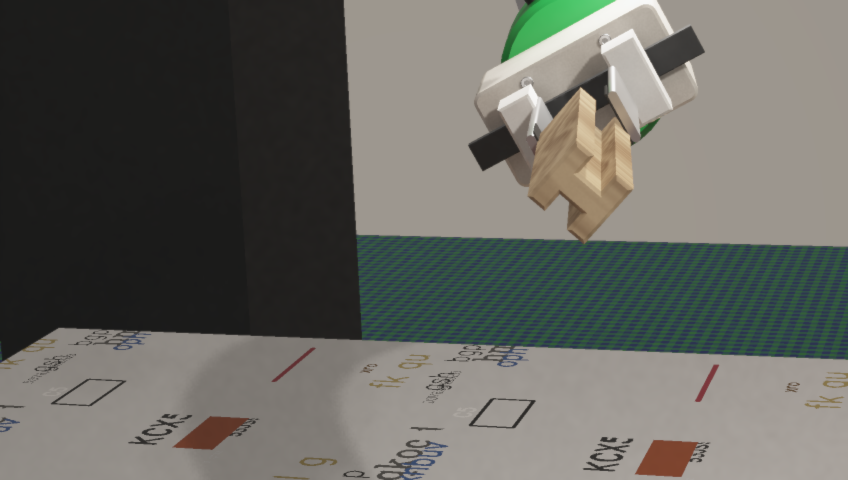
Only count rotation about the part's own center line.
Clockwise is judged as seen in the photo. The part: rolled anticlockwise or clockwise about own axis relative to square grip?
anticlockwise
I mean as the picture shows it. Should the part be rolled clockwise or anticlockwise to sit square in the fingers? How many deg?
21° clockwise
